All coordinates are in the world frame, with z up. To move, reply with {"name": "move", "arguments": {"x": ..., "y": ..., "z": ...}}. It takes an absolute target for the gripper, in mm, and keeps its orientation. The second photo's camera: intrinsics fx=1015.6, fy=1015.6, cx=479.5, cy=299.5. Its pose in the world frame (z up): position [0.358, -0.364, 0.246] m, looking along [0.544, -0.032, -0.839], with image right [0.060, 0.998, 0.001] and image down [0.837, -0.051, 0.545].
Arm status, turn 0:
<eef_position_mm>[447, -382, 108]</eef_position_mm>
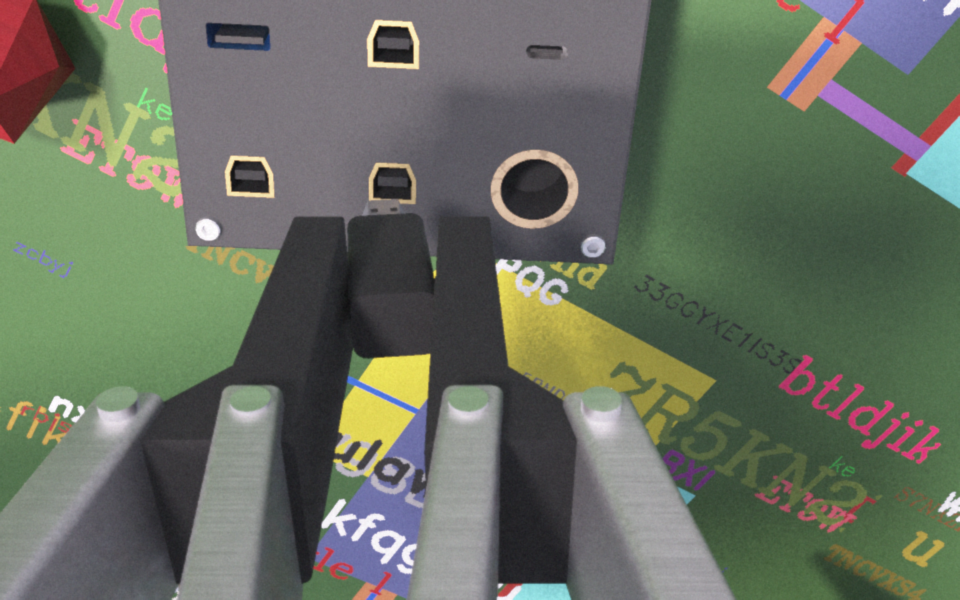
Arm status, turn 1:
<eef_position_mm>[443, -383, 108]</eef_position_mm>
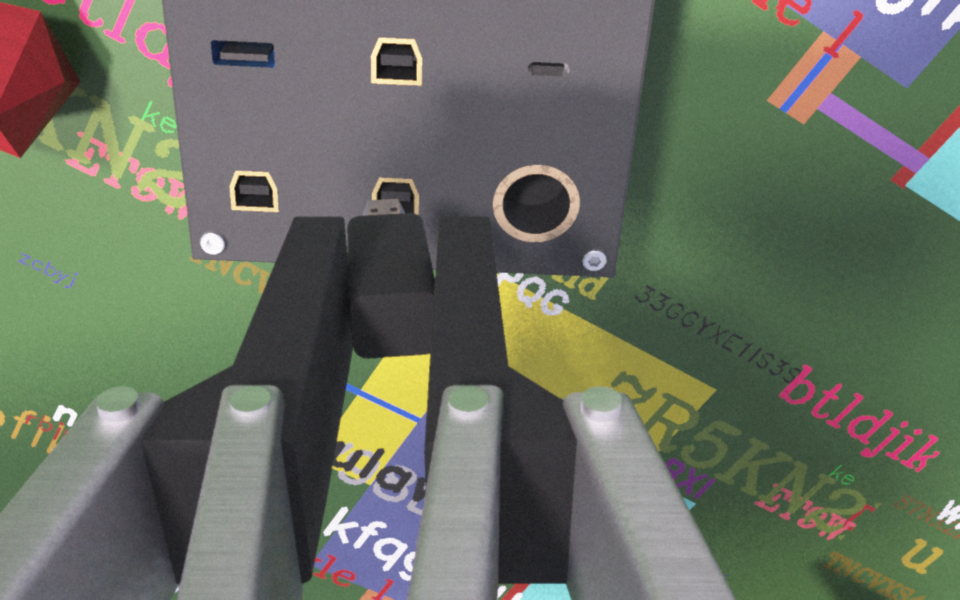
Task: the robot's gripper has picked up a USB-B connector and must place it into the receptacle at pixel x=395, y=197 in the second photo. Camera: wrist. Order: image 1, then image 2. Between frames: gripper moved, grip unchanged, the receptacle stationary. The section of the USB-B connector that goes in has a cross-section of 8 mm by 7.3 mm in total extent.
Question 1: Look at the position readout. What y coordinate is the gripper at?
-383 mm
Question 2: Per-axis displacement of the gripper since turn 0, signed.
[-4, -1, 0]
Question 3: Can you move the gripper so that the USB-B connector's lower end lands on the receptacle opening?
{"name": "move", "arguments": {"x": 456, "y": -384, "z": 75}}
